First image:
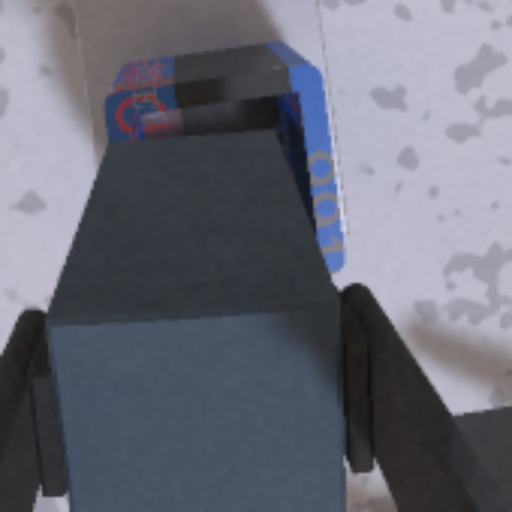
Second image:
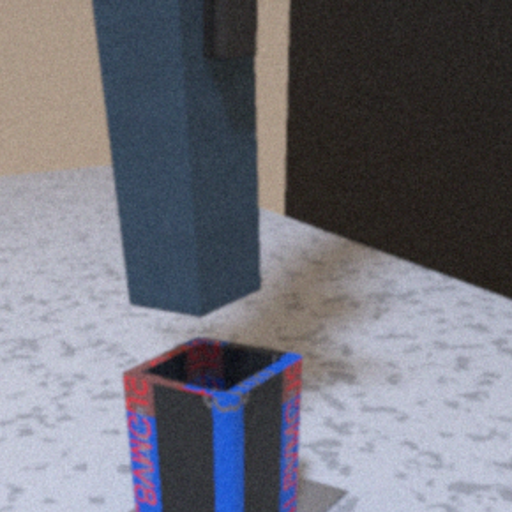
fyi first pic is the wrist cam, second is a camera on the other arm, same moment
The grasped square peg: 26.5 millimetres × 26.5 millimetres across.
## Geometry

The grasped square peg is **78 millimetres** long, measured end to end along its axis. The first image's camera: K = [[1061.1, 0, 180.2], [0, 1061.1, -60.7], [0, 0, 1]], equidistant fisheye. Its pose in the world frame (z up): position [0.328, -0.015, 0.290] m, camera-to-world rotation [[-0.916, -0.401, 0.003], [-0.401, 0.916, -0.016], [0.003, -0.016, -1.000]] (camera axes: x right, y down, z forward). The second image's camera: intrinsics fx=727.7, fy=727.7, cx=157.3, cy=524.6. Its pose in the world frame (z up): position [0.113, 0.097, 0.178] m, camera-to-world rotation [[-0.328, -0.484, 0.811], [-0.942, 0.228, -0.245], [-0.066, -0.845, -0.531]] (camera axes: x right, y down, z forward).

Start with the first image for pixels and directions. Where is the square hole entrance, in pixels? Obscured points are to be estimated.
x=226, y=185

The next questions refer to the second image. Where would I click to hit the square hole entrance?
x=212, y=364

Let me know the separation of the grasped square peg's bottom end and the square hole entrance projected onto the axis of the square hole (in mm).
18.6 mm

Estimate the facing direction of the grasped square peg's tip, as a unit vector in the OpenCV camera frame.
[0.10, 0.83, 0.54]

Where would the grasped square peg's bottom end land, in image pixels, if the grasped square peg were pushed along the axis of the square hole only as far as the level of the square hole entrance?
x=197, y=361

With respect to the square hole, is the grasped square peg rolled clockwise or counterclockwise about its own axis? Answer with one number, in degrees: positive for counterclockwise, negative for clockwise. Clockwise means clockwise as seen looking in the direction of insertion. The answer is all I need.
-4

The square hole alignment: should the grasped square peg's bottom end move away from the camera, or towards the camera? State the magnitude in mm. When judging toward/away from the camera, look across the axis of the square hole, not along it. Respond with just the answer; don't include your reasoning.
towards, 3.5 mm

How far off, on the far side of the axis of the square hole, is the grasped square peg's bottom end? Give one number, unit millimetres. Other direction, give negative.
3.5

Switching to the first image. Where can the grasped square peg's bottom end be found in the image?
x=197, y=214

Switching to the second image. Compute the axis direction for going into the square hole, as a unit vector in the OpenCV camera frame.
[0.07, 0.84, 0.53]

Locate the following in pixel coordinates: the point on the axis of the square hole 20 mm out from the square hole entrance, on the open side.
x=210, y=295

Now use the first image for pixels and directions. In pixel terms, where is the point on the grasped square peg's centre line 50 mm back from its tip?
x=199, y=331

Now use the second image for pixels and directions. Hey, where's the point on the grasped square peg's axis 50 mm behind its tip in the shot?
x=180, y=95

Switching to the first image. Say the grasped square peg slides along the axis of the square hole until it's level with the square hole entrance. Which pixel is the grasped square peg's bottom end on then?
x=195, y=189

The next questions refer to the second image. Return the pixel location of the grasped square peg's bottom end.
x=195, y=298

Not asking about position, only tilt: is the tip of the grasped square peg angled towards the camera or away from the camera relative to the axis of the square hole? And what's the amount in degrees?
away, 1°

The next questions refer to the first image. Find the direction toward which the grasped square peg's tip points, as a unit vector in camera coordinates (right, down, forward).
[0.01, -0.02, 1.00]

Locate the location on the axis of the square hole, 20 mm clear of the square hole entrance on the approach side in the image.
x=232, y=212

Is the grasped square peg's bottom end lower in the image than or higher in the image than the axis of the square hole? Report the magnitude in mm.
lower, 0.6 mm

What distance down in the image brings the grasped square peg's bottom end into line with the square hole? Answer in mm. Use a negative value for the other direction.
-0.6
